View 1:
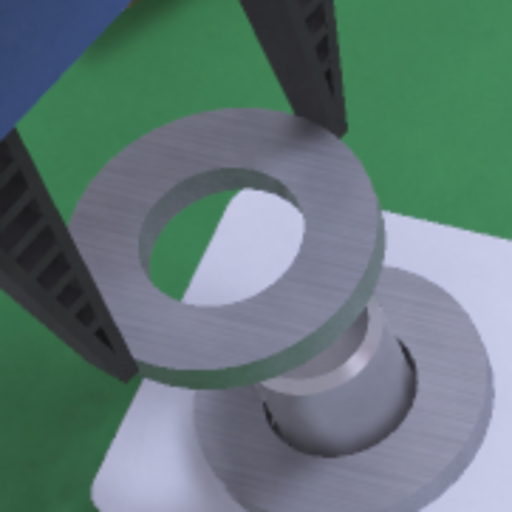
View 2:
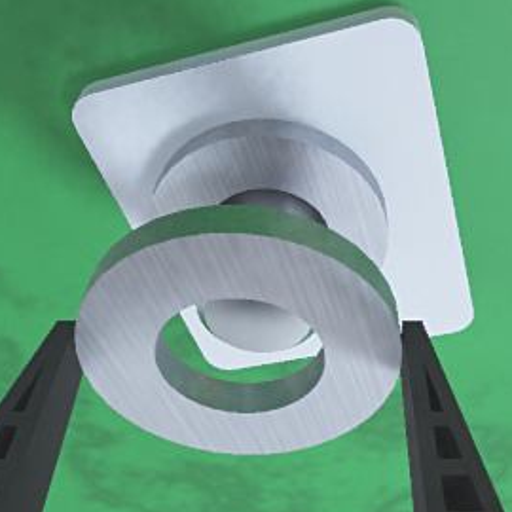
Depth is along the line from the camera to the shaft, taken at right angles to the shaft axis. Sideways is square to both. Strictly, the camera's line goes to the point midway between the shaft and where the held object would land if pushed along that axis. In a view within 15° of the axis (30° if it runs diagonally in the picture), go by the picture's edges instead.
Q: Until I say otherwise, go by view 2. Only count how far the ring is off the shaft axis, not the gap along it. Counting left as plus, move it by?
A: -2.3 mm
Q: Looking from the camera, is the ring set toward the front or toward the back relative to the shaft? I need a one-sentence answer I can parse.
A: It is set toward the front.
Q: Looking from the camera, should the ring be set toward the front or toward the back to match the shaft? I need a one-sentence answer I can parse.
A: It should be set toward the back.
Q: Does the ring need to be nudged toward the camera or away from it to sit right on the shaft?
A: Away from it
